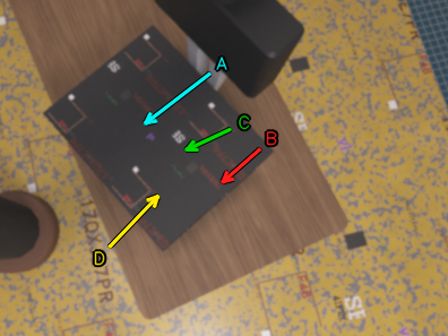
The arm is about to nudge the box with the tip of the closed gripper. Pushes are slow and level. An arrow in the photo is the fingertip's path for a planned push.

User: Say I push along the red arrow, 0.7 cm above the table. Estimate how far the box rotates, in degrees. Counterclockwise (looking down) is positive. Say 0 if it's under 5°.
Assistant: -13
